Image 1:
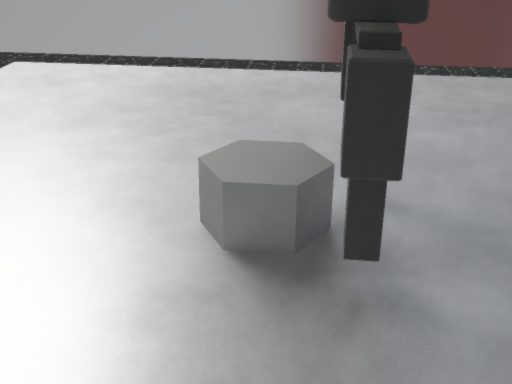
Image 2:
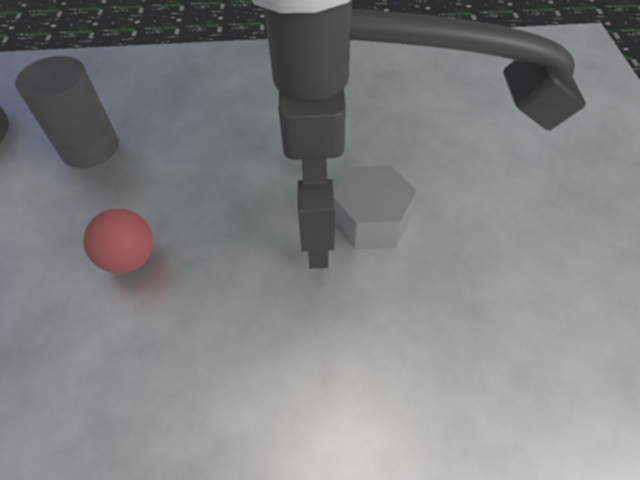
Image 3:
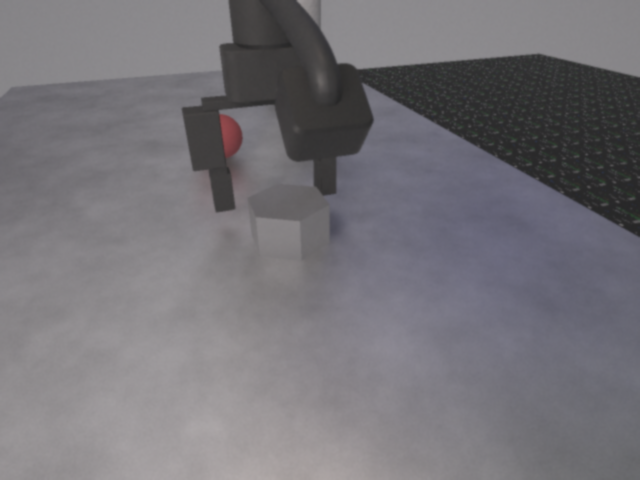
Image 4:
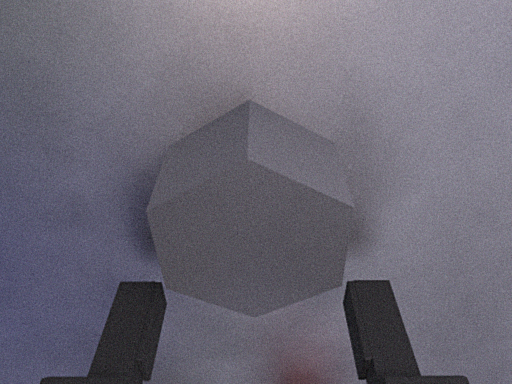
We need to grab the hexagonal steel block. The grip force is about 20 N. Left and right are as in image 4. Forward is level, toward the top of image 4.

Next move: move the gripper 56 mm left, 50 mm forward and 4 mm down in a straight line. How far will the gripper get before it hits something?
About 22 mm
